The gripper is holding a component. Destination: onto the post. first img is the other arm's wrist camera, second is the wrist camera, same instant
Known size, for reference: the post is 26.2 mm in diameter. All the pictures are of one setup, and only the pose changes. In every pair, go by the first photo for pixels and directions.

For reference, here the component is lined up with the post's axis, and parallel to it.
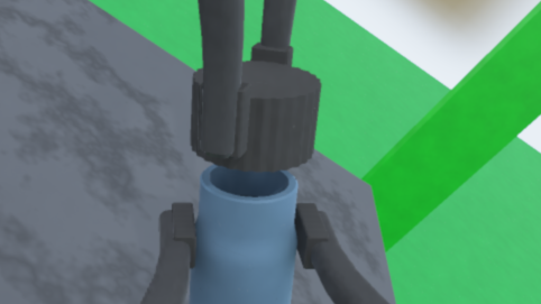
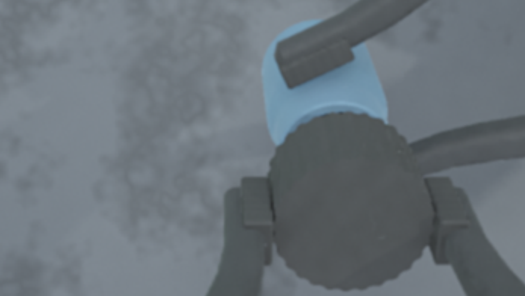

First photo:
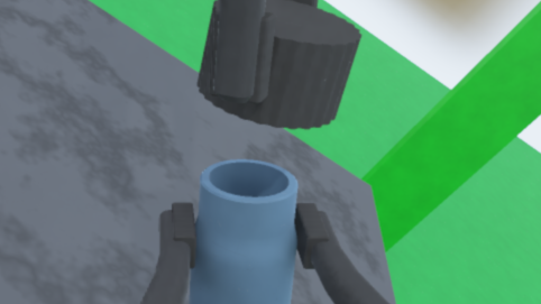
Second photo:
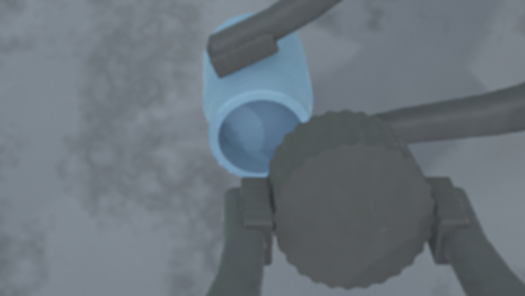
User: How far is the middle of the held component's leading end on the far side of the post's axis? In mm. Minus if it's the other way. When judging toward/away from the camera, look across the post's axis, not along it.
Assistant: -16.9
